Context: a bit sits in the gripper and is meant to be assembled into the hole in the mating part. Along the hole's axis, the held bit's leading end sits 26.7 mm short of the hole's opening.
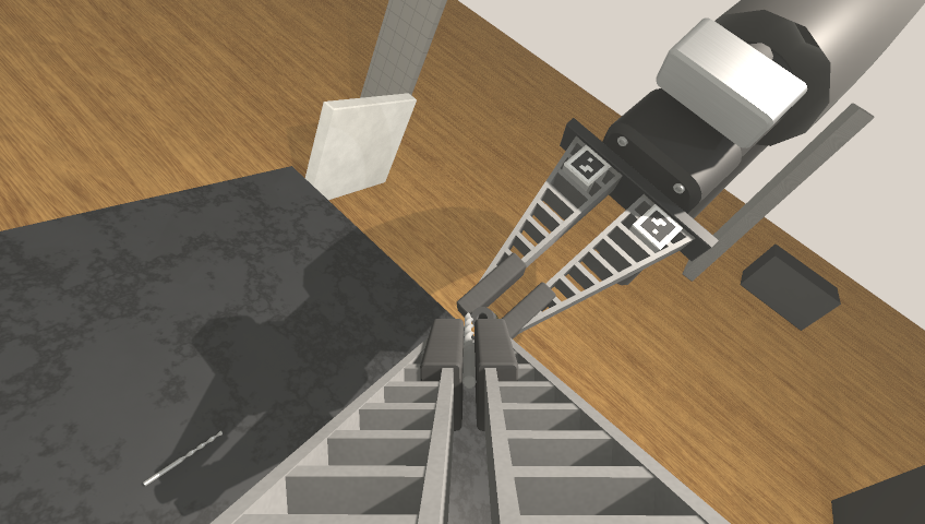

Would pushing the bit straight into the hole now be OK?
No. Tilt the bit's tail end 9° left and 20° toward the top of the picture, pivoting on its leading end. Move the bit 1.6 mm right and 1.4 mm toward the top of the picture. Then push it straight in.
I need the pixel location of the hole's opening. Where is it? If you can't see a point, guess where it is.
(482, 318)
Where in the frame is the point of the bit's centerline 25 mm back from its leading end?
(469, 338)
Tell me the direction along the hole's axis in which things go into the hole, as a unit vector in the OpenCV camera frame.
[0.17, 0.19, 0.97]
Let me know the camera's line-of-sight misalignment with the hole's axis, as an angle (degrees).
8
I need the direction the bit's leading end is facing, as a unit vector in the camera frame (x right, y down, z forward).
[0.01, -0.15, 0.99]
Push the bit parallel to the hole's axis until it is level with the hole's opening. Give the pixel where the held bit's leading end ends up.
(478, 321)
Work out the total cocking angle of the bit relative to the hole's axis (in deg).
22
